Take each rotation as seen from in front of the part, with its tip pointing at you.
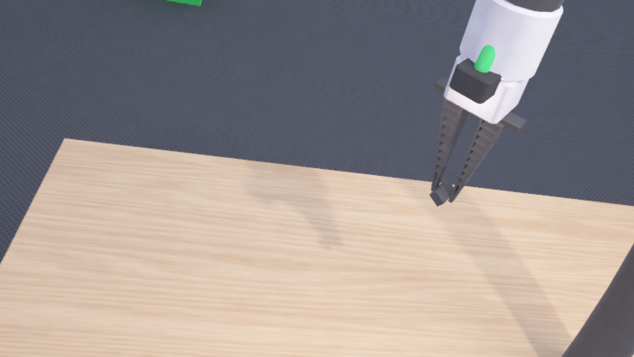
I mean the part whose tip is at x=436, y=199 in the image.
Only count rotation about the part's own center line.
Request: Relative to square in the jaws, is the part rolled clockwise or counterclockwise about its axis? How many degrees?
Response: clockwise, 32°
